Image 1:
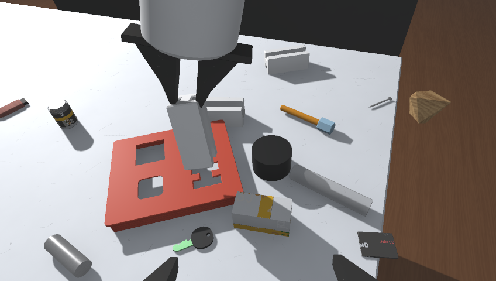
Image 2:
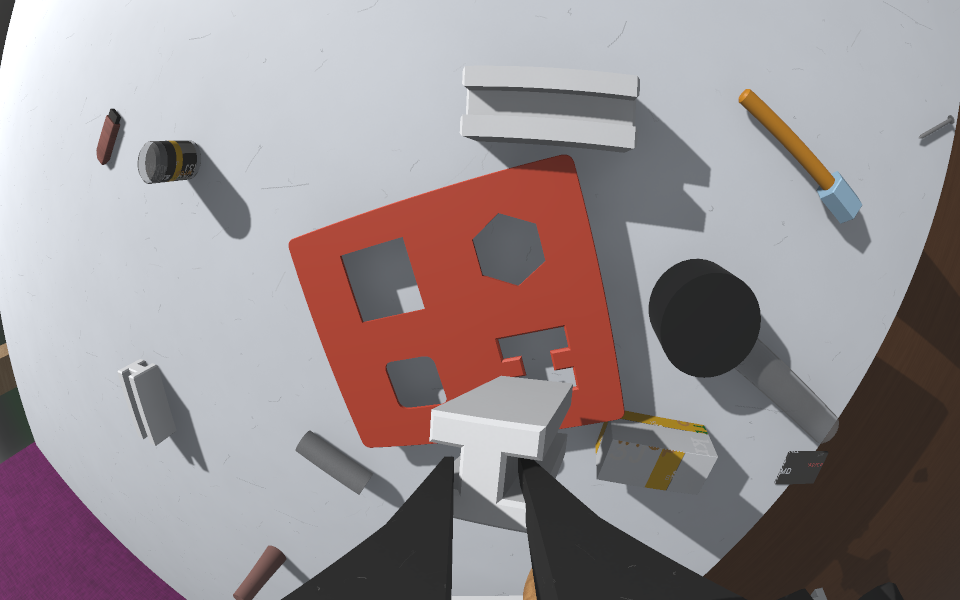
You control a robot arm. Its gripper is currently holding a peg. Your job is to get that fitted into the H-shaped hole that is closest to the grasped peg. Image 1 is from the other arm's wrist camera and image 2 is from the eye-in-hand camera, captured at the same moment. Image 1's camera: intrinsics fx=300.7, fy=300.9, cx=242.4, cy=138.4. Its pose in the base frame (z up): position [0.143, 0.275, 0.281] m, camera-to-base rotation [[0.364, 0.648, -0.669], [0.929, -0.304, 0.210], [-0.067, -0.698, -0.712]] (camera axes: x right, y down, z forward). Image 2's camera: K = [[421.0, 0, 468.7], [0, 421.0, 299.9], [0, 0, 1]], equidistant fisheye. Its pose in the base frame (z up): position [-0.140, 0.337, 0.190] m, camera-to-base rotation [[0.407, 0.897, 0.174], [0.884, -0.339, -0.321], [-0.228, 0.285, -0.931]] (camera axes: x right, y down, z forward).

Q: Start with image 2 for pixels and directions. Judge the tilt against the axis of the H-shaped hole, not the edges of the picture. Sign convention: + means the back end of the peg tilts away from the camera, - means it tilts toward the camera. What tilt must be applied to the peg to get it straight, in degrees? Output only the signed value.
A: +18

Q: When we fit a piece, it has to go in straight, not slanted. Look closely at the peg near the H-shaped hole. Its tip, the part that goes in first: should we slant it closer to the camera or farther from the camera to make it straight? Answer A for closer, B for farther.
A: A

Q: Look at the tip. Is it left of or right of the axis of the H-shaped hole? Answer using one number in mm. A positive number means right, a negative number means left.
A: 2.2

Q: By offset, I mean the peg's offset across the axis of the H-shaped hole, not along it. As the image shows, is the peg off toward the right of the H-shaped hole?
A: Yes

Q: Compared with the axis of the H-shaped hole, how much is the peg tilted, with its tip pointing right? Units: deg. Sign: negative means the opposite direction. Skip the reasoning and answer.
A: 9

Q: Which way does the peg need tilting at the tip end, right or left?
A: Left

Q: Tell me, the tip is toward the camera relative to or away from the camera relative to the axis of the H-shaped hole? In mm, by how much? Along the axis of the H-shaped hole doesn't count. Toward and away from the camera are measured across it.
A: Away, 7.2 mm

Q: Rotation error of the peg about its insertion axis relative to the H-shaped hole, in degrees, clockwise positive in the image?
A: +15

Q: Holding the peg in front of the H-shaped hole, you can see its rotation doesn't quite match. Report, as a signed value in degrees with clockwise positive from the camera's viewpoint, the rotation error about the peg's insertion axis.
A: +15 degrees
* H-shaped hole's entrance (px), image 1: [206, 174]
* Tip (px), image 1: [201, 161]
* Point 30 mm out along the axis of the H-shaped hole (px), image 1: [201, 157]
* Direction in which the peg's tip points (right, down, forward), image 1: [0.16, 0.88, 0.44]
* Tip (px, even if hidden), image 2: [533, 414]
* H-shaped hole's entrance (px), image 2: [537, 364]
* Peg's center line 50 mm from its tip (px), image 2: [500, 453]
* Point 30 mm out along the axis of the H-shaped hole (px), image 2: [531, 397]
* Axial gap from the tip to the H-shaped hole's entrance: 30.8 mm
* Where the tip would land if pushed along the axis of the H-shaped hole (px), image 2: [539, 379]
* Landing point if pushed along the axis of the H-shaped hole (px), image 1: [206, 180]
